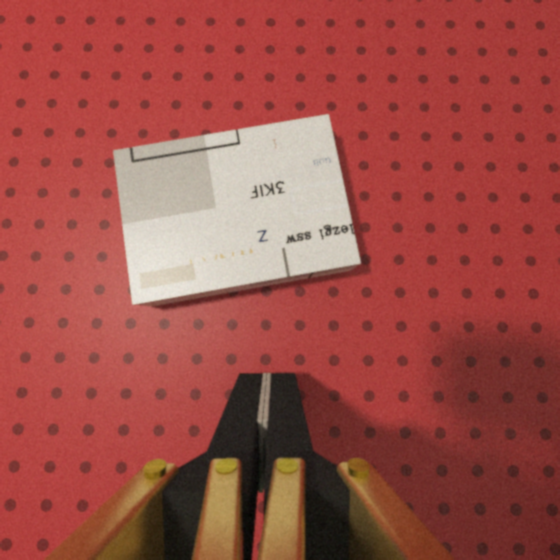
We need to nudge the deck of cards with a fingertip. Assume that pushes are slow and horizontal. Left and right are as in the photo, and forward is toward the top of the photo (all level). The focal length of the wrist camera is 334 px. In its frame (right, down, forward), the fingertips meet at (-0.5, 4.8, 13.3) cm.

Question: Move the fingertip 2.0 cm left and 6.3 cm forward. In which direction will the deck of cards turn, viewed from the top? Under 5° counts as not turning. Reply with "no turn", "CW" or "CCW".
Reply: CW
